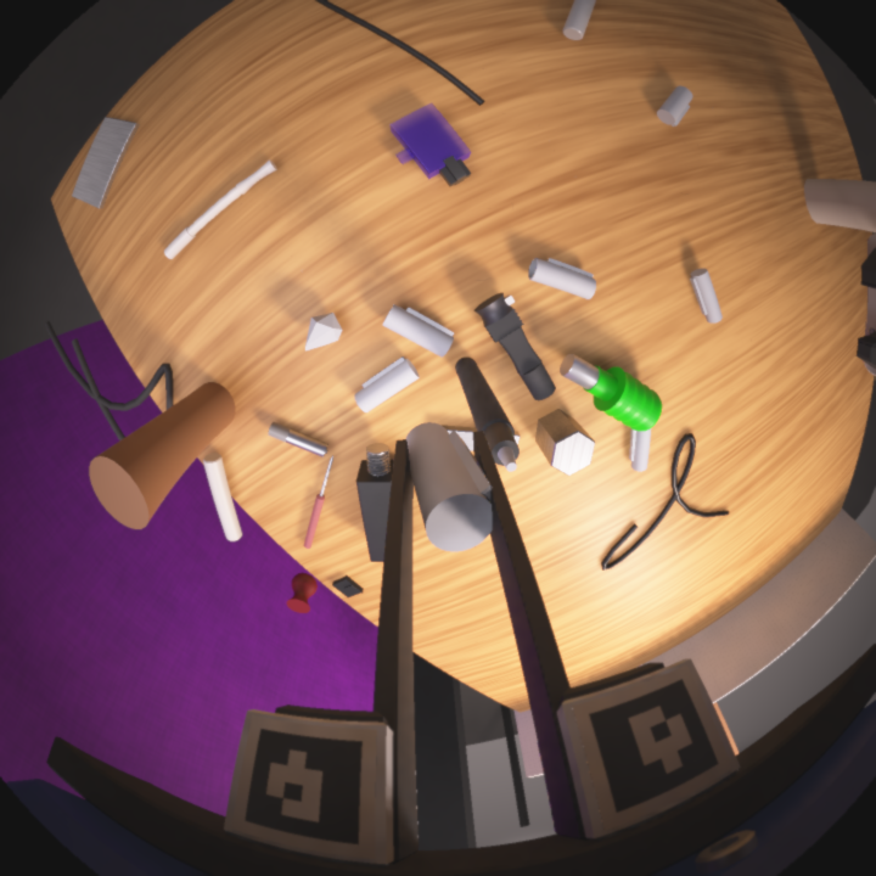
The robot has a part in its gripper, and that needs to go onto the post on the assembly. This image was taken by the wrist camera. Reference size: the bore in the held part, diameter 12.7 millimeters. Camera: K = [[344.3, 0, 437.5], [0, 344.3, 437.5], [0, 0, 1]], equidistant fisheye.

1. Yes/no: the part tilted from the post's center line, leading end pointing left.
Yes
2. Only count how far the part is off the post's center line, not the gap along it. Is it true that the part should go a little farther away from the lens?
Yes
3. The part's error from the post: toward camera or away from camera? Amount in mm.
Toward camera, 17 mm.
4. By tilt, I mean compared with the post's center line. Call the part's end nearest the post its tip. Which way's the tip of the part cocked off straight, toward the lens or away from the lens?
Away
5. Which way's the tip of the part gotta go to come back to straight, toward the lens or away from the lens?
Toward
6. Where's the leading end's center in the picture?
(427, 444)
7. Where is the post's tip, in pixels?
(511, 467)
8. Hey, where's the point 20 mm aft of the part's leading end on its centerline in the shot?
(440, 475)
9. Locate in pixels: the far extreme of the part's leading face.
(434, 464)
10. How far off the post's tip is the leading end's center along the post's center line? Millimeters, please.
1 mm
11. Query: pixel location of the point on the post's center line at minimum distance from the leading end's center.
(512, 469)
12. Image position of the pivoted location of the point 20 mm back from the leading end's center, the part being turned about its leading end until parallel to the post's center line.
(430, 481)
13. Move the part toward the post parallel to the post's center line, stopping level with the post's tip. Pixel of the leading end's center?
(427, 442)
